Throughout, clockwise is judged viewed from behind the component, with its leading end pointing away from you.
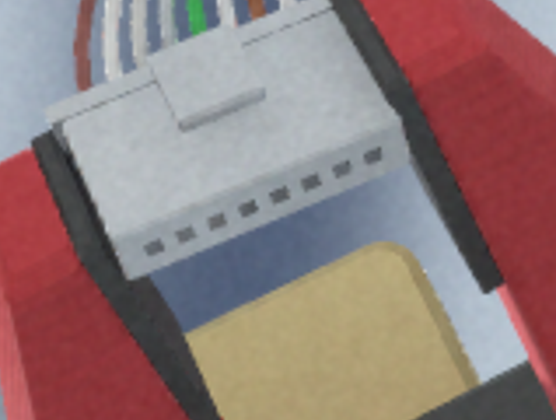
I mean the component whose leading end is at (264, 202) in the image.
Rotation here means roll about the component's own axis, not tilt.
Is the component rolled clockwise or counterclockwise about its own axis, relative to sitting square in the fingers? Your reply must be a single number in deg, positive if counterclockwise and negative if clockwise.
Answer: 8
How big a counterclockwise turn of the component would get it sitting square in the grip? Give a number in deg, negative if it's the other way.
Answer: -8
